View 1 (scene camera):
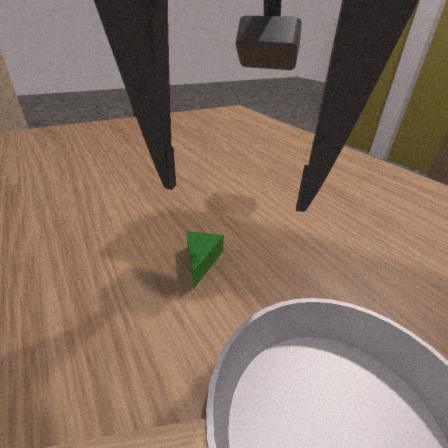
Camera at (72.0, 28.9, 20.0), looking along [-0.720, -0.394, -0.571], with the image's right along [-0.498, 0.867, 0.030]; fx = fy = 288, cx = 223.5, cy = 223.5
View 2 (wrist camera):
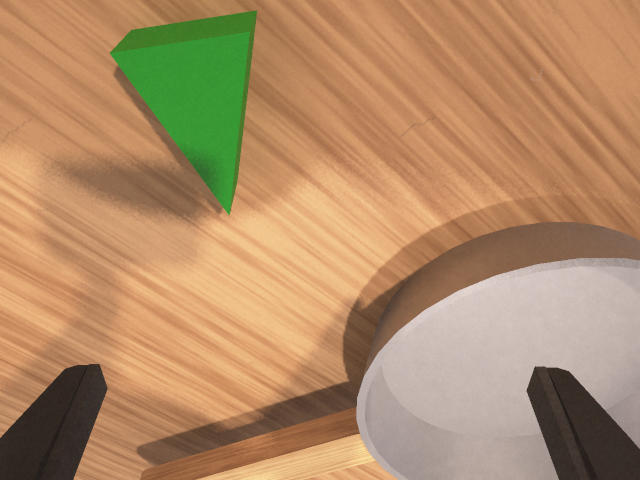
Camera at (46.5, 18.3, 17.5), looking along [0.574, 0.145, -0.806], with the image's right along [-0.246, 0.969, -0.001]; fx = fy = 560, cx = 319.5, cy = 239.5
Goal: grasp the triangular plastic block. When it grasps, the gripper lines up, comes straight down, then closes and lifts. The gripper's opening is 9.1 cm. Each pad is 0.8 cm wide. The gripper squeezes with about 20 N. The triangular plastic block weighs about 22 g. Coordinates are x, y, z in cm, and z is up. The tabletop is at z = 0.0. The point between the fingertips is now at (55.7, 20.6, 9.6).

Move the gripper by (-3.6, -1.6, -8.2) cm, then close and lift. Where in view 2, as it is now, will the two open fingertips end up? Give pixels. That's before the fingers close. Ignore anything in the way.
(138, 65) and (450, 67)

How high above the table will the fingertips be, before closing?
1.4 cm

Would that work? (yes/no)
no

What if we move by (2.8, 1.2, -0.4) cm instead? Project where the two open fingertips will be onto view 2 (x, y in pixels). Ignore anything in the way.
(153, 443) and (516, 444)

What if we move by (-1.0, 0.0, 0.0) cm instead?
(105, 344) and (552, 346)

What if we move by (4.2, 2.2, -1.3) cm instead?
(194, 448) and (517, 450)
